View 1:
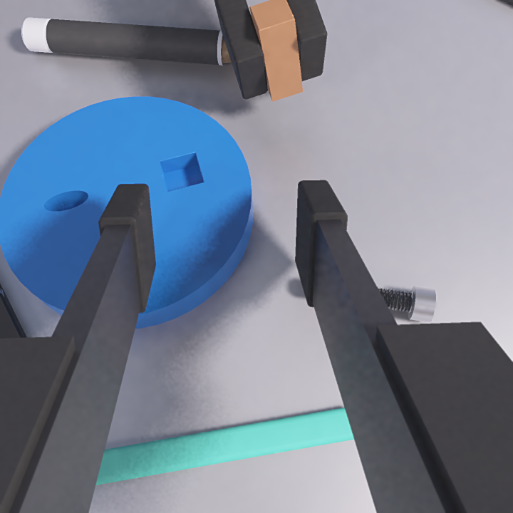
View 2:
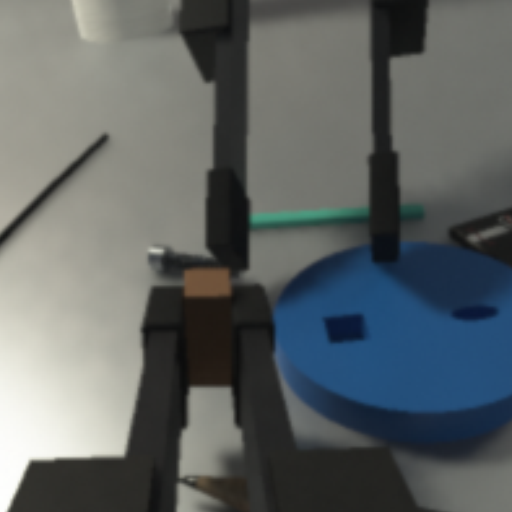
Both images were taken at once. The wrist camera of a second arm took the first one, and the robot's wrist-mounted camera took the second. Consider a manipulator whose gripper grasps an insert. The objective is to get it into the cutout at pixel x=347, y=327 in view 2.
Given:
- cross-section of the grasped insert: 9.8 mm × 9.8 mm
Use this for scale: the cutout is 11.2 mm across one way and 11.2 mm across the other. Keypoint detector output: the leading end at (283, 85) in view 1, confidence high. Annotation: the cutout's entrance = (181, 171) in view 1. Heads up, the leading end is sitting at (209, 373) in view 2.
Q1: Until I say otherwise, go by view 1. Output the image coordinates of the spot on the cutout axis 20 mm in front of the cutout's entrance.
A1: (168, 129)
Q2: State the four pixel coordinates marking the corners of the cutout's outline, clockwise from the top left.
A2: (159, 161), (195, 152), (203, 182), (167, 191)
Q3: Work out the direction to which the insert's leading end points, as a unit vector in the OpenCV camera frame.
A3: [0.16, 0.42, 0.89]
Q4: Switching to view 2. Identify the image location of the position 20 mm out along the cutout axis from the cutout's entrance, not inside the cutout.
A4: (348, 265)
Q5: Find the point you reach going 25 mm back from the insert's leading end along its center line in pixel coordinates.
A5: (207, 291)
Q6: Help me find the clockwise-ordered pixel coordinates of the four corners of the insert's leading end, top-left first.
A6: (189, 360), (229, 358), (230, 387), (189, 388)
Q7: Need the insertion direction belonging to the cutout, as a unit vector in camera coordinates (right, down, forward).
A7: [0.09, 0.73, 0.67]
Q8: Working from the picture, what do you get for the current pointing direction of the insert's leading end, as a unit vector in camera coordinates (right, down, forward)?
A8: [-0.02, 0.71, 0.70]
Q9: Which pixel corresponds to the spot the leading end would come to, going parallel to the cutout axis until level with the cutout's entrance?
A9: (212, 388)
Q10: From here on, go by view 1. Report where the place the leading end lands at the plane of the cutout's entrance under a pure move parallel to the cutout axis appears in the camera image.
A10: (283, 97)
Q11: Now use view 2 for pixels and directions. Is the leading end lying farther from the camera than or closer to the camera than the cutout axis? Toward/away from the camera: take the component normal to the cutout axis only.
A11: Closer
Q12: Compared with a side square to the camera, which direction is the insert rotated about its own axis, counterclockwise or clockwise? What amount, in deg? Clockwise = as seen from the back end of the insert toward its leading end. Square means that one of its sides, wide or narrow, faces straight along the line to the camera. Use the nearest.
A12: 0 degrees
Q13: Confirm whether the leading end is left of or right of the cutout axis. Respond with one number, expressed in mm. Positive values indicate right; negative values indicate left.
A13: -36
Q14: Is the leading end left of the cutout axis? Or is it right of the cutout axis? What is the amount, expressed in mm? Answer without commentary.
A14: Left, 36 mm
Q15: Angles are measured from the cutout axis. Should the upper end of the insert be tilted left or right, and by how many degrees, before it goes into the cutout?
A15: Left, 7 degrees
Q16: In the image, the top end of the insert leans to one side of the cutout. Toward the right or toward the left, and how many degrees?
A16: Toward the right, 7°
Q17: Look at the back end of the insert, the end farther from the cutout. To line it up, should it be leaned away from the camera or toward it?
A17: Away
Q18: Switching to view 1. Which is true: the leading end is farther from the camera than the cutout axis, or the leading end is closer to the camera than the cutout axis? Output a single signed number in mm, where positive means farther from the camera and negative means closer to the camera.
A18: 23
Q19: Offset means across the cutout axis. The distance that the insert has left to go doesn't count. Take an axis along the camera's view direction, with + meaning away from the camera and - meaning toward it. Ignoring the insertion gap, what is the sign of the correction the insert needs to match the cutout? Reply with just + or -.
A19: -
